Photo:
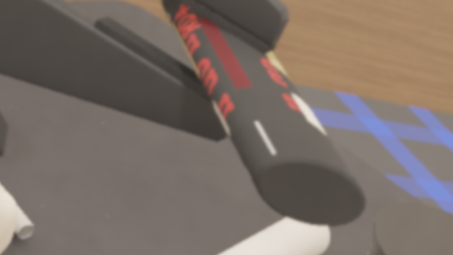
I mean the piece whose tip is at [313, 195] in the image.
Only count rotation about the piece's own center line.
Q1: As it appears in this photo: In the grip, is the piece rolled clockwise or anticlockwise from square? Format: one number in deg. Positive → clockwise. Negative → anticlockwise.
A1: 8
